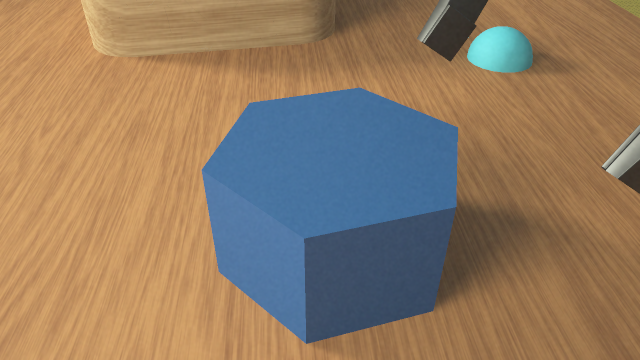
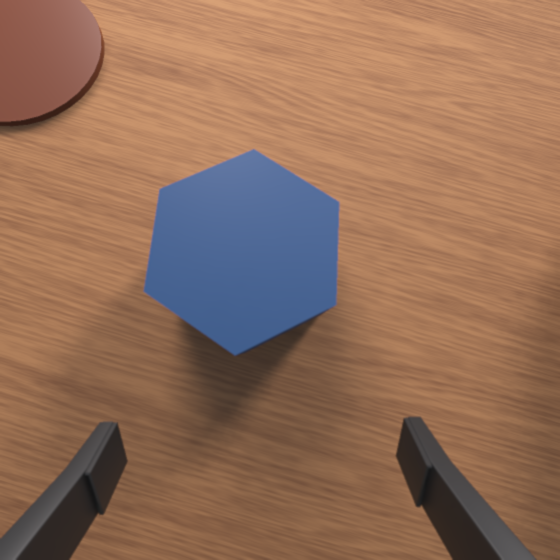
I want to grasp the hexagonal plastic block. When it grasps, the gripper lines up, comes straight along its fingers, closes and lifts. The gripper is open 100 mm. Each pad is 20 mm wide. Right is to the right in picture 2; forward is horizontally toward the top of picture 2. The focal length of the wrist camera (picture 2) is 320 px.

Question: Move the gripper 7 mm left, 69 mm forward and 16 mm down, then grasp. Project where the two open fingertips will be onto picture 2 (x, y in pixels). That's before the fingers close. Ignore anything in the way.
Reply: [139, 266] and [359, 265]

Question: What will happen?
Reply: It's held firmly, and lifts cleanly.

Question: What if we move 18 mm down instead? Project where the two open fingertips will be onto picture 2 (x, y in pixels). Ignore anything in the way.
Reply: [143, 429] and [382, 424]

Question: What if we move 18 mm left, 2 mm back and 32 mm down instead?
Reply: [114, 427] and [333, 423]
